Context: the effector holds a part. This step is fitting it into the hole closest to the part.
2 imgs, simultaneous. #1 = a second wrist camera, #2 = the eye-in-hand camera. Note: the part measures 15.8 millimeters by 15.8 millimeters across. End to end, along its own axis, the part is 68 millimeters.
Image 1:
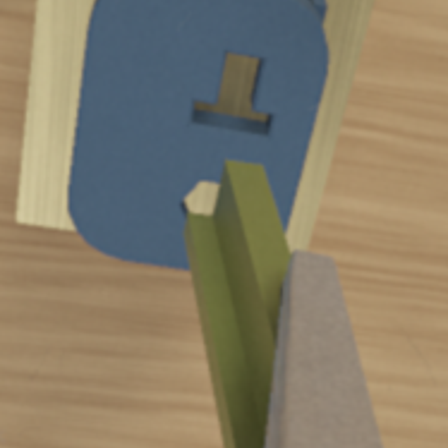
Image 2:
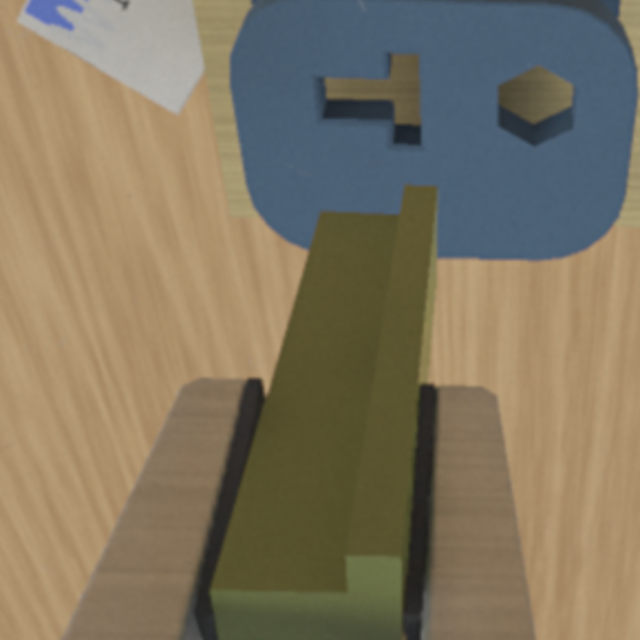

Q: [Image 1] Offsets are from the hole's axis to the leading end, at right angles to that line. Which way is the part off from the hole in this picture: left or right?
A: left
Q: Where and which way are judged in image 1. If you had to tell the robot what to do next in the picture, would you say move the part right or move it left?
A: I'd say move it right.
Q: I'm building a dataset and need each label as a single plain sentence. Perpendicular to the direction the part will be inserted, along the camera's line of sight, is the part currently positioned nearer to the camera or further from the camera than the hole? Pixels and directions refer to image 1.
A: It is positioned further from the camera.
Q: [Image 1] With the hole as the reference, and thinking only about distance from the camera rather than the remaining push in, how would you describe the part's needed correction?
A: Closer to the camera
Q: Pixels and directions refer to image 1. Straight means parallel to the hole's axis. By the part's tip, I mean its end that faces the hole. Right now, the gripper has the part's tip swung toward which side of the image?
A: Left
